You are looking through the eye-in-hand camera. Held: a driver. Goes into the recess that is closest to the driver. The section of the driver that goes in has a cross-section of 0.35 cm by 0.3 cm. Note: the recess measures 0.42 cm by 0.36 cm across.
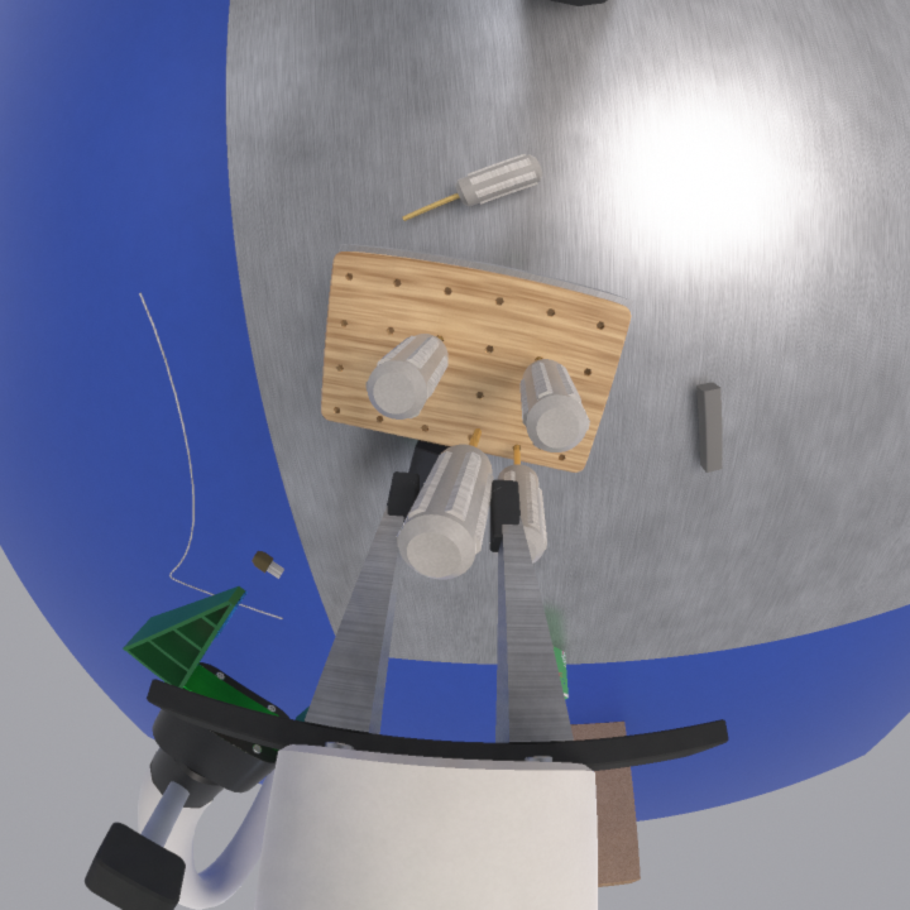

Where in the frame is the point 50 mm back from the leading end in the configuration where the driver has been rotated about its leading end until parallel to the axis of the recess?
(466, 492)
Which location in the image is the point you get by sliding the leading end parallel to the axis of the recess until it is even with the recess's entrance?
(483, 402)
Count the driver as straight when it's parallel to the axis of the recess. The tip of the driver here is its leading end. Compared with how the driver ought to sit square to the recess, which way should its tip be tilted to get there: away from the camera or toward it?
Toward it
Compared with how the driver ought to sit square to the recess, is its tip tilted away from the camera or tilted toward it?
Away from the camera
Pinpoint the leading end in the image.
(477, 431)
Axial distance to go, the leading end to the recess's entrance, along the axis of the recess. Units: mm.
37.7 mm
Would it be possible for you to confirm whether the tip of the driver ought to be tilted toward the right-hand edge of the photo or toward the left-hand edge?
It ought to be tilted toward the left-hand edge.
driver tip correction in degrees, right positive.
-3
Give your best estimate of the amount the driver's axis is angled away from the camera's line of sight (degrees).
20°
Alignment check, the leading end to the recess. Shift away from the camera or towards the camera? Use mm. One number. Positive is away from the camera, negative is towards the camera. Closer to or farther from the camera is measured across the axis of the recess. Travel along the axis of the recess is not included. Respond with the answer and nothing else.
-3.6
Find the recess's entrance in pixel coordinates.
(479, 395)
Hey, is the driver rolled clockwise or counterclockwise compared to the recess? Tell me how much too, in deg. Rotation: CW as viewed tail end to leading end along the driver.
Can't tell exactly from this view: probably between 33° clockwise and 13° counterclockwise. I'd look again from closer, or from another side.
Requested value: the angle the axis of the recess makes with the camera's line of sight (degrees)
19°
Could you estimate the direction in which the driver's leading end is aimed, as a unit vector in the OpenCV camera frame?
[0.16, -0.37, 0.91]
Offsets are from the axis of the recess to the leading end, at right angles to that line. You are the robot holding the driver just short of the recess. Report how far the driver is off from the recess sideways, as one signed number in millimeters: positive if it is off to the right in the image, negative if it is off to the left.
+2.4 mm
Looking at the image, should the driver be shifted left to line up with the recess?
Yes
